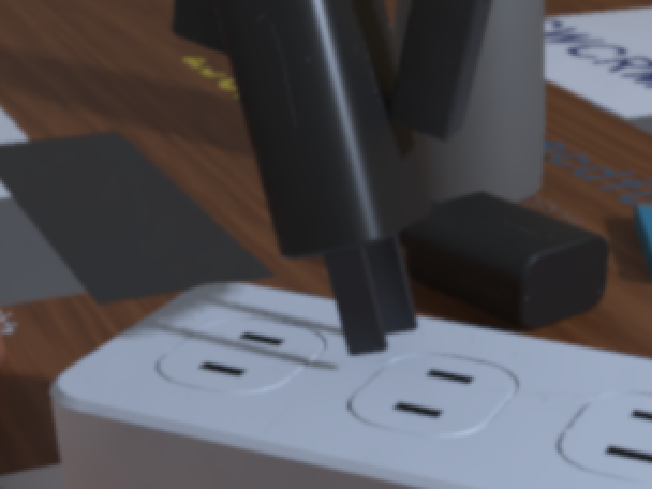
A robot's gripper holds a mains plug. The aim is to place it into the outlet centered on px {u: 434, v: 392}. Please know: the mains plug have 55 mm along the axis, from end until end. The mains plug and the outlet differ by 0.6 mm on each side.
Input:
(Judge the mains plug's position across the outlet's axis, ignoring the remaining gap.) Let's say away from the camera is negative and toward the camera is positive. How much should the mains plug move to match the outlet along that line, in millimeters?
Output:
+12 mm

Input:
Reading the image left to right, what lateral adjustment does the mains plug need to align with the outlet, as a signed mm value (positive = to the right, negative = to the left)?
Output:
+8 mm

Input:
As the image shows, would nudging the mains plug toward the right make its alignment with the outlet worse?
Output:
No

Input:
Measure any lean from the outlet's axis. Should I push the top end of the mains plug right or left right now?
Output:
Right

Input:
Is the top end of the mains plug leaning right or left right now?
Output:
Left

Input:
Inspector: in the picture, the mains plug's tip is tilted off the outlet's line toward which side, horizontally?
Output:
Right

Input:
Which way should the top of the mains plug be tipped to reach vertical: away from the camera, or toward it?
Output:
toward

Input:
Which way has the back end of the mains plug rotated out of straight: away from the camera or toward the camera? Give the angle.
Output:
Away from the camera, 13°

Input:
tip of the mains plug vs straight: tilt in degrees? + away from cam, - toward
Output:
-13°
